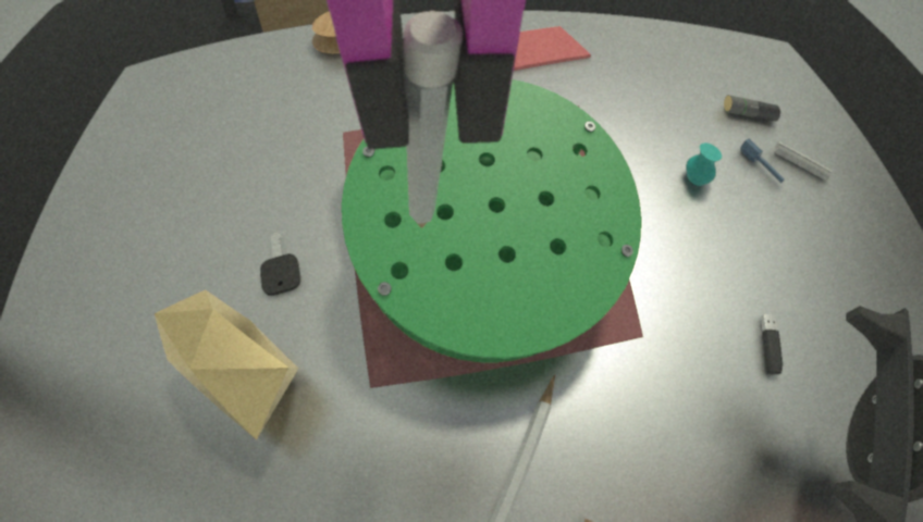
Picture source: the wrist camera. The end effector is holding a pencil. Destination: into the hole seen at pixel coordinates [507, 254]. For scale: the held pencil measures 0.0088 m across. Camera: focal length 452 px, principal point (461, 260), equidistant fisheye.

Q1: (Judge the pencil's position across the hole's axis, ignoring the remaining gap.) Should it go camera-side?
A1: No.
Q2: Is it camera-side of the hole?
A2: Yes.
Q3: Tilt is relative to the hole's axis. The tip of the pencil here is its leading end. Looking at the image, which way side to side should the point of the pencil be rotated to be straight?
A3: Right
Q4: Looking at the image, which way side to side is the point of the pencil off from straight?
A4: Left
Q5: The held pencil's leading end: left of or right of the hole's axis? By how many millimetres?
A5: 38.5 mm left
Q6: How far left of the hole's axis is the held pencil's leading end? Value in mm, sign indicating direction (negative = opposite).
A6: 38.5
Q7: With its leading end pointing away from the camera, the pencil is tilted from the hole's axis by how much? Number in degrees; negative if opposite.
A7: 4
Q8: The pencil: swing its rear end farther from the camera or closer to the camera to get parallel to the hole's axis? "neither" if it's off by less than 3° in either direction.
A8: Farther
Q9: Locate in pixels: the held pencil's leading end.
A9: (421, 227)
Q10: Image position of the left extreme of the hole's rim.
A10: (498, 252)
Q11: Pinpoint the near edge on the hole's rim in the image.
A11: (505, 262)
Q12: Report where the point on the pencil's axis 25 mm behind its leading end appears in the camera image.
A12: (422, 206)
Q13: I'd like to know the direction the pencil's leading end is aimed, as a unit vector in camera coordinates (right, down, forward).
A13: [-0.10, 0.19, 0.98]
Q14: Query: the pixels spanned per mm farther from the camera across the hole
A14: 1.9
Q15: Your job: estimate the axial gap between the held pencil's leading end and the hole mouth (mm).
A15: 56.9
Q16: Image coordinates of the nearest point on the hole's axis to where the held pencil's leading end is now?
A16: (528, 212)
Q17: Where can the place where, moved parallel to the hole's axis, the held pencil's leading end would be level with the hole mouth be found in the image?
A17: (425, 266)
